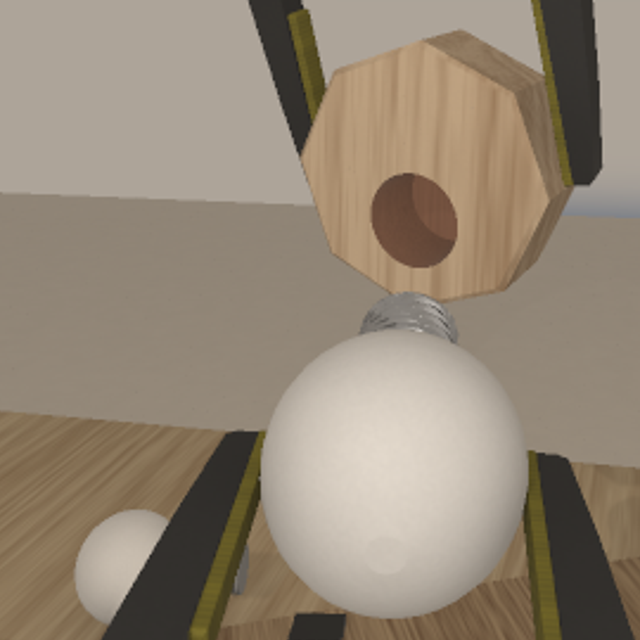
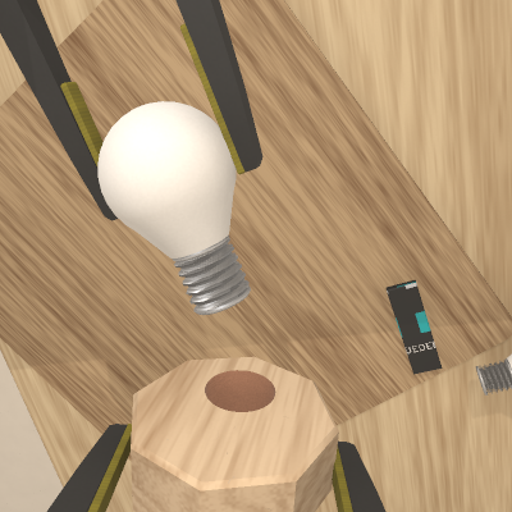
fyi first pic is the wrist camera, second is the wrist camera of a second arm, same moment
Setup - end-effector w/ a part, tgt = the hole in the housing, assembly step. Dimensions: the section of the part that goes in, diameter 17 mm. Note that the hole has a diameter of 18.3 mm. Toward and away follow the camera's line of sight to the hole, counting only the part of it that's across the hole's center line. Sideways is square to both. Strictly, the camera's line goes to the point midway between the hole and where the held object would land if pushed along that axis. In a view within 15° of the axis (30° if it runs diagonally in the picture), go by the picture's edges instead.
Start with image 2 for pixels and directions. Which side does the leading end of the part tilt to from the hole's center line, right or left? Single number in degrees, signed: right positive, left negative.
24
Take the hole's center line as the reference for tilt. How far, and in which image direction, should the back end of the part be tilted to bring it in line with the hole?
24° to the right
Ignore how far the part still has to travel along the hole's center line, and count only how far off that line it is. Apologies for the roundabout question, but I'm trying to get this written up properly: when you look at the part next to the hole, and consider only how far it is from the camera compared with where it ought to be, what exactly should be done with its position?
Move it closer to the camera
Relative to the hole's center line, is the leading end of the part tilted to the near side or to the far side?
Near side
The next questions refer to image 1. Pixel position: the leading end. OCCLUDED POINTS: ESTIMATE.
(408, 335)
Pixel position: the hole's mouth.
(413, 220)
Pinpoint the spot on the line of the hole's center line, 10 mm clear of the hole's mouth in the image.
(387, 236)
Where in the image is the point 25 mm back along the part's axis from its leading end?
(400, 414)
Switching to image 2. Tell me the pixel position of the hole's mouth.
(240, 389)
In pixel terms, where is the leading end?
(223, 301)
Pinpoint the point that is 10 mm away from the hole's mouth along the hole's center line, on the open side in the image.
(241, 356)
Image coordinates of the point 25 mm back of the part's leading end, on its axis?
(187, 217)
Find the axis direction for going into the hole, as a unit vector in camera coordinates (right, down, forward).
[-0.05, 0.94, 0.33]
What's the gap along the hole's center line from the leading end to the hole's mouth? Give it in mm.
17.8 mm
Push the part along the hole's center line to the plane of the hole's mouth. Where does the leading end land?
(221, 357)
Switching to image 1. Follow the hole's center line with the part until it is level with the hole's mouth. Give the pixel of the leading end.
(453, 298)
